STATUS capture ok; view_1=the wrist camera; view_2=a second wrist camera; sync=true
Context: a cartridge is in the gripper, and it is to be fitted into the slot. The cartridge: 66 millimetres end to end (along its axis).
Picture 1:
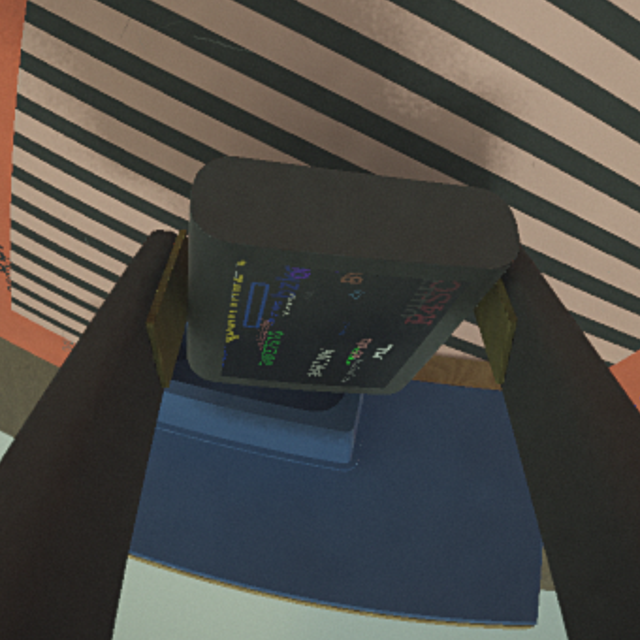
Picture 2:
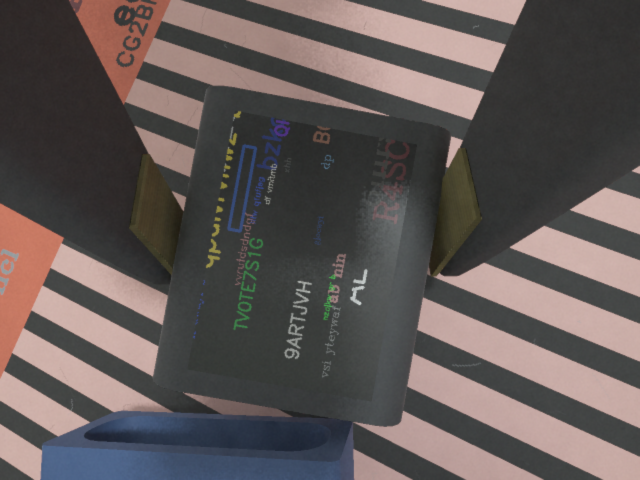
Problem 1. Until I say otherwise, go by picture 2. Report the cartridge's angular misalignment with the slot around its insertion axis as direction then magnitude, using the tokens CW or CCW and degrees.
CCW 12
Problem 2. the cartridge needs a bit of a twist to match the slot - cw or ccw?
cw
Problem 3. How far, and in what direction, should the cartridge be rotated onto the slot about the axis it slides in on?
12 degrees clockwise
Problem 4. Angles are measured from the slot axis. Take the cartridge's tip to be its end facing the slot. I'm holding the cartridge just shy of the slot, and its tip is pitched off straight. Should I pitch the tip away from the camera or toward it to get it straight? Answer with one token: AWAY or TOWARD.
TOWARD
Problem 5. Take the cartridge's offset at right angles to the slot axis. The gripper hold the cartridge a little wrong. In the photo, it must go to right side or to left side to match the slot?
Left side
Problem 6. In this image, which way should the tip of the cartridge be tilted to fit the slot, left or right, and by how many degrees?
Right, 10 degrees
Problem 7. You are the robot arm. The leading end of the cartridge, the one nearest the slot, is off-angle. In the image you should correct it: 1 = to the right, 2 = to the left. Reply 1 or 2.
1
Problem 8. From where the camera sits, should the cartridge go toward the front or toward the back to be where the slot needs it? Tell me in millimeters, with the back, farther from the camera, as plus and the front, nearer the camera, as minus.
+5.0 mm
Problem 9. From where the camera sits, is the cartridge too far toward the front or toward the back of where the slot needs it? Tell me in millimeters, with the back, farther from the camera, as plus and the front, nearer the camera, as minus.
-5.0 mm
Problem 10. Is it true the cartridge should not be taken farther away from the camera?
No
